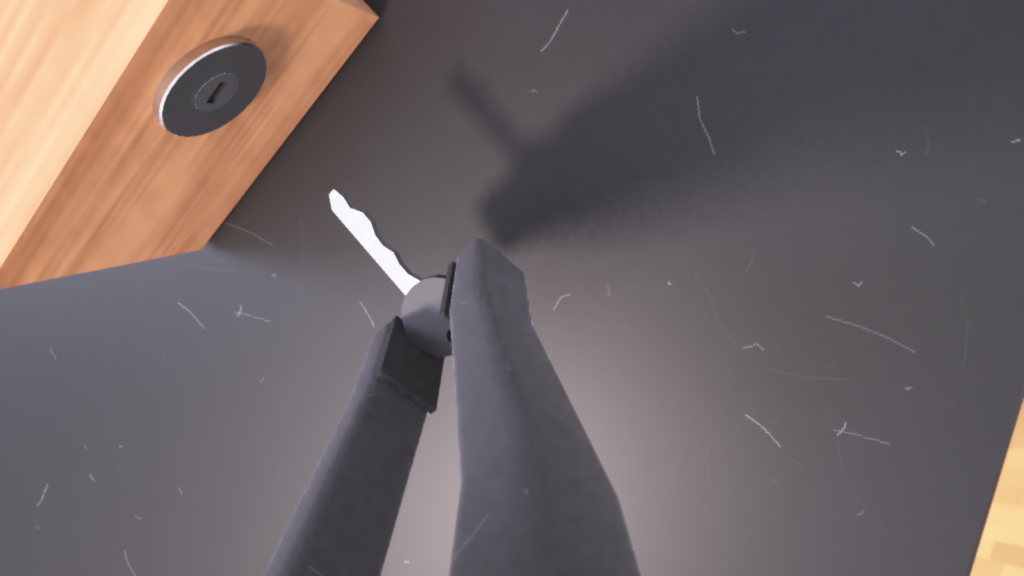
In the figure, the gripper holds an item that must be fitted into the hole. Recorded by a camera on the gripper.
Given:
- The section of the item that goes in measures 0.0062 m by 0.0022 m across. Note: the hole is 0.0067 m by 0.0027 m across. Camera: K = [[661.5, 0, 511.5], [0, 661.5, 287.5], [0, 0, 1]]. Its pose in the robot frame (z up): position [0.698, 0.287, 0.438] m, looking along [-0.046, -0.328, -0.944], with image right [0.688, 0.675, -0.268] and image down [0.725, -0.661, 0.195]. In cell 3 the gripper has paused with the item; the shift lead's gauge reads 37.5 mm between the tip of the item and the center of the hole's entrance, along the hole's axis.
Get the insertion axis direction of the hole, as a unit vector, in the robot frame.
[-1.00, 0.00, 0.00]
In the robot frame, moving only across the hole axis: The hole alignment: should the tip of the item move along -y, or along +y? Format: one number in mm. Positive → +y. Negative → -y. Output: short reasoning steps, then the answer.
Move right ≈ -4.2 mm, along [0.00, 0.90, -0.43]
Move farther from the camera ≈ 0.2 mm, along [0.00, -0.43, -0.90]
y: -4.2 × 0.9 + 0.2 × -0.43 = -3.9 mm
Answer: -3.9
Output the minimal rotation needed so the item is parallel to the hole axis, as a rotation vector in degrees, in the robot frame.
[0, 0, 3]
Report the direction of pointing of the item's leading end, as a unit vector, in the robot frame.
[-1.00, 0.05, 0.00]
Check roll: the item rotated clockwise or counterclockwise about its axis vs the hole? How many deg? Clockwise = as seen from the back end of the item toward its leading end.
Counterclockwise, 3°
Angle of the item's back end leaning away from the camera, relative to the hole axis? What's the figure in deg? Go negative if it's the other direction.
1
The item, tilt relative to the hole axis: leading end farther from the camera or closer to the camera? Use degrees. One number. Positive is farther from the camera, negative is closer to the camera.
-1
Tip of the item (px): [333, 191]
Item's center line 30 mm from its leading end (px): [414, 285]
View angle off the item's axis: 72°
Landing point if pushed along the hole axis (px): [230, 81]
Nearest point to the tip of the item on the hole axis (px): [320, 203]
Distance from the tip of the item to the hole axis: 4.3 mm
